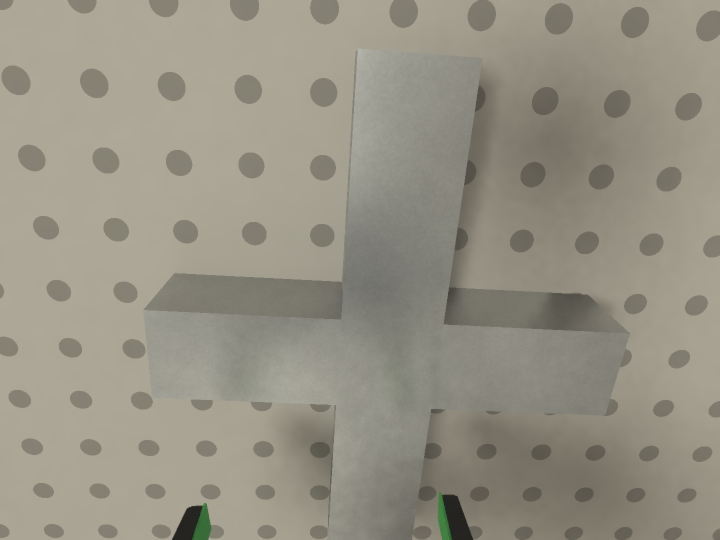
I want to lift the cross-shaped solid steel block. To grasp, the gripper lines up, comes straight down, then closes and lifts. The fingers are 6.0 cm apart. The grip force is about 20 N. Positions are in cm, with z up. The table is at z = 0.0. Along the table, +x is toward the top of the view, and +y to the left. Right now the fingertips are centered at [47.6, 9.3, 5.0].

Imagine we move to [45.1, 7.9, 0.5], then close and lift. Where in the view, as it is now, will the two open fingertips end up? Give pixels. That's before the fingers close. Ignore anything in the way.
[285, 464] and [450, 457]

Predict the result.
It swings in the fingers, since they grip too far from its center of mass.

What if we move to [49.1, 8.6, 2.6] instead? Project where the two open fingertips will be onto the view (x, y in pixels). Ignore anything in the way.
[247, 407] and [450, 399]

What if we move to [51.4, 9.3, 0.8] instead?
[229, 310] and [422, 303]
